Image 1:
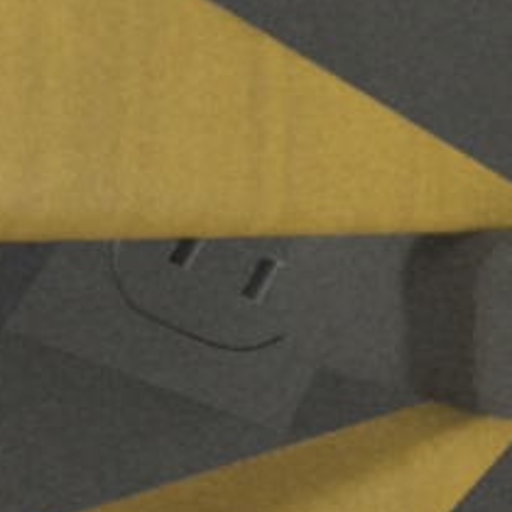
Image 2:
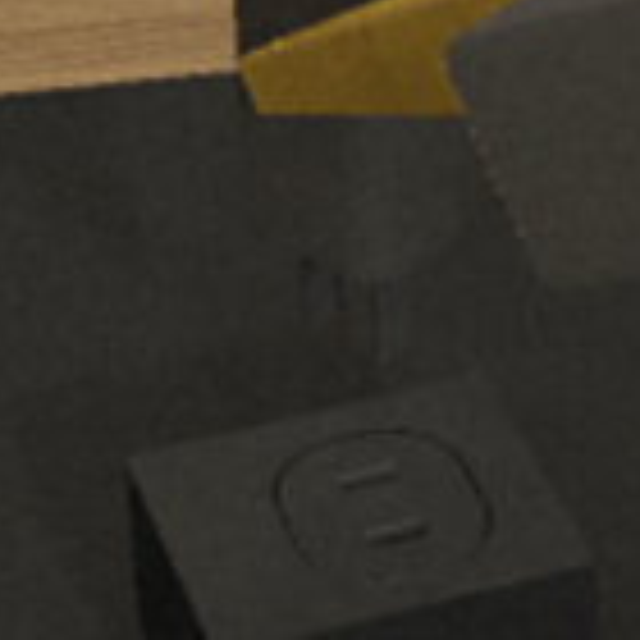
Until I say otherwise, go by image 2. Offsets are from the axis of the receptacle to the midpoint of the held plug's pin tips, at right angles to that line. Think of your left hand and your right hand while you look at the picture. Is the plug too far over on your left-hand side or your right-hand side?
It's too far over on the left-hand side.

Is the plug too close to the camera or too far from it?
Too far

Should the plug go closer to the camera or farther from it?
Closer

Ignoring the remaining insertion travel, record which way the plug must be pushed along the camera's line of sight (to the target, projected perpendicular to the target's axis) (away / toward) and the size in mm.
Toward, 5.6 mm

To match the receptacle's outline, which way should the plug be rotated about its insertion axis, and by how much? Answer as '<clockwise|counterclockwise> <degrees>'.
clockwise 28

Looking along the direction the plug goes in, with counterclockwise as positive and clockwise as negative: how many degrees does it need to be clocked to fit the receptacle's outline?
-28°
